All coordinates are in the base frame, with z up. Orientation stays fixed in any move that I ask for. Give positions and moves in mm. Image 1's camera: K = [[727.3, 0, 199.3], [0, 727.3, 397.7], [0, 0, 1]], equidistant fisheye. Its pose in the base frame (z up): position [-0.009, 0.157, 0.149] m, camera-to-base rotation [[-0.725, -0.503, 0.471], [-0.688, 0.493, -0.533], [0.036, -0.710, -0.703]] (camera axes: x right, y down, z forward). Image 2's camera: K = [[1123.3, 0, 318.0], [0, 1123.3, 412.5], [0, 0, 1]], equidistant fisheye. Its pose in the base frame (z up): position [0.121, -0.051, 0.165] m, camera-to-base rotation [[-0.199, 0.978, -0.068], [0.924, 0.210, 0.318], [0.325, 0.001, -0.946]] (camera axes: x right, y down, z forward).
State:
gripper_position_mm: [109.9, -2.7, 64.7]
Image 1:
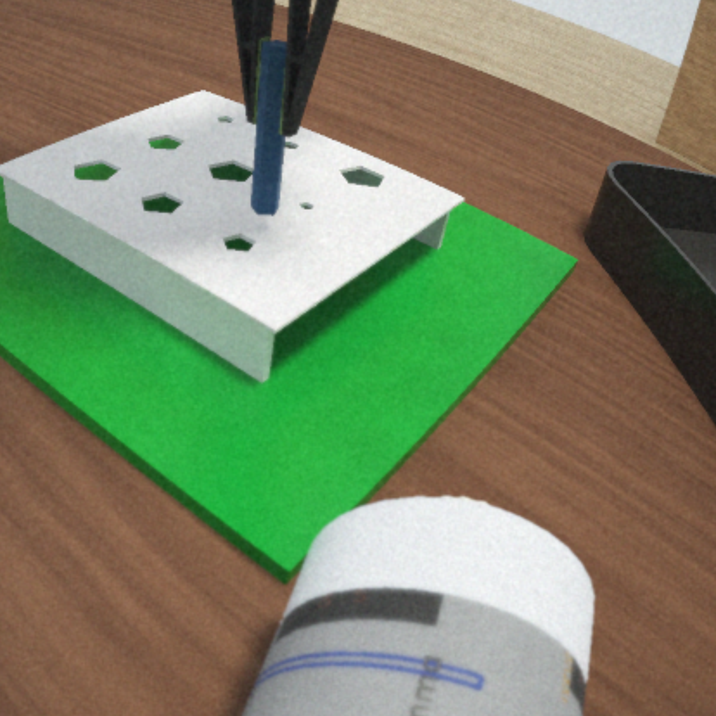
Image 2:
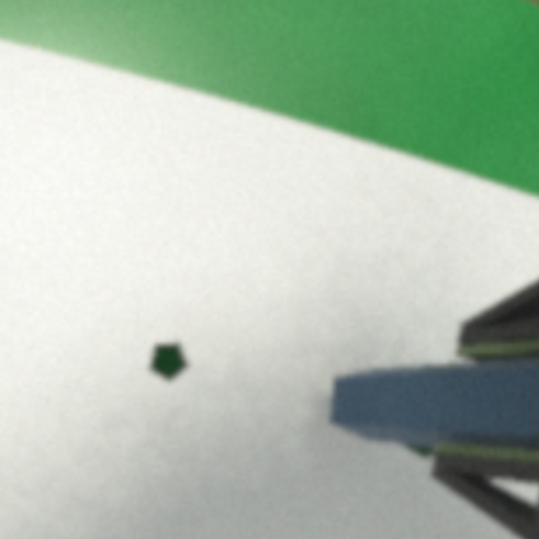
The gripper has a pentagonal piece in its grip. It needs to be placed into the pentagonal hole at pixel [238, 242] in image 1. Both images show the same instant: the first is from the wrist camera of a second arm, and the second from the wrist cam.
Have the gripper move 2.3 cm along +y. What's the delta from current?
[0.0, 23.0, 0.0]
